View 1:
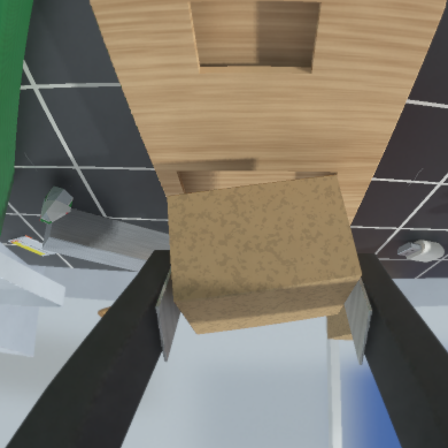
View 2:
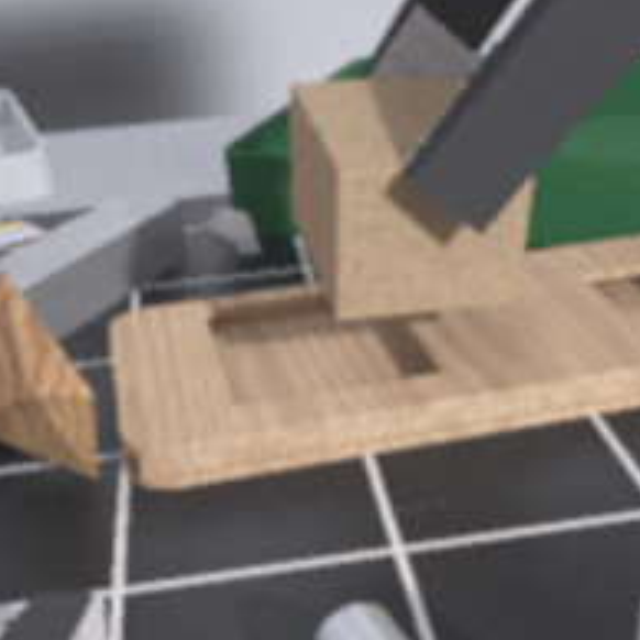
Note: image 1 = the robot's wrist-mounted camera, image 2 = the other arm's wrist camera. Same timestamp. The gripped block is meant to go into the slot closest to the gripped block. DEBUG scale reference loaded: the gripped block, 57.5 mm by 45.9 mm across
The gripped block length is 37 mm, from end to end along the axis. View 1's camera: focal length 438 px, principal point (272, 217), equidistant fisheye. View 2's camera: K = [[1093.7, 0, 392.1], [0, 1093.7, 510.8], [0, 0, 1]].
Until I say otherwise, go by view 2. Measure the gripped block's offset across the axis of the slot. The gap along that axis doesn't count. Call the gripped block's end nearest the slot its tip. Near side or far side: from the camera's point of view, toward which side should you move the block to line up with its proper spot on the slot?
Near side

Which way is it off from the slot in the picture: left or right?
Right

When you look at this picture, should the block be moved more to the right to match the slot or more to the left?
left

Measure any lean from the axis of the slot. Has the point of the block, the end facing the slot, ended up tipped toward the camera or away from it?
Away from it

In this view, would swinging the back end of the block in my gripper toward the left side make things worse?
No

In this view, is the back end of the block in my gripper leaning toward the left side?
No
